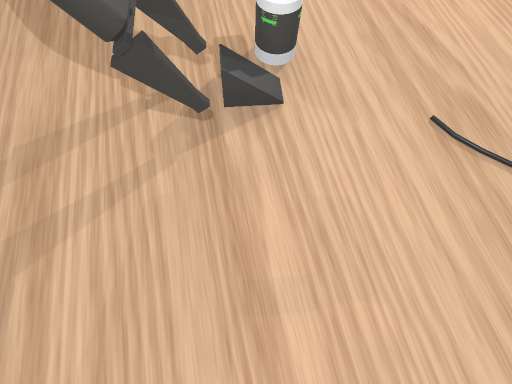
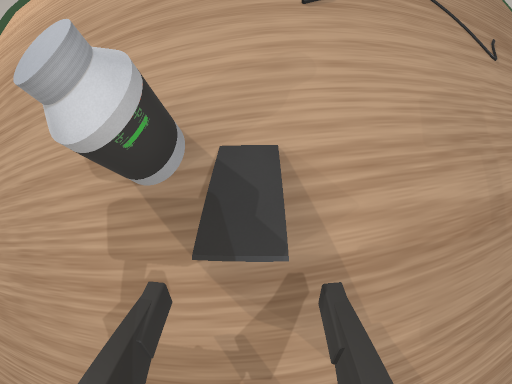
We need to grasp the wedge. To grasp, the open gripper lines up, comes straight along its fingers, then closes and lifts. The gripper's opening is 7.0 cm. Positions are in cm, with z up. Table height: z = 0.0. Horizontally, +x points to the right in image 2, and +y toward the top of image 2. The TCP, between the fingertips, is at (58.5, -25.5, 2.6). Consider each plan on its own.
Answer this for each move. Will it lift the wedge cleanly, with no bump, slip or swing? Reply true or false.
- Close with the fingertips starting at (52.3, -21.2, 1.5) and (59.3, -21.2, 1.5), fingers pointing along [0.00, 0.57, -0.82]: false
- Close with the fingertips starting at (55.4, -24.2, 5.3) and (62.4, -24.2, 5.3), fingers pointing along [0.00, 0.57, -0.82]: false
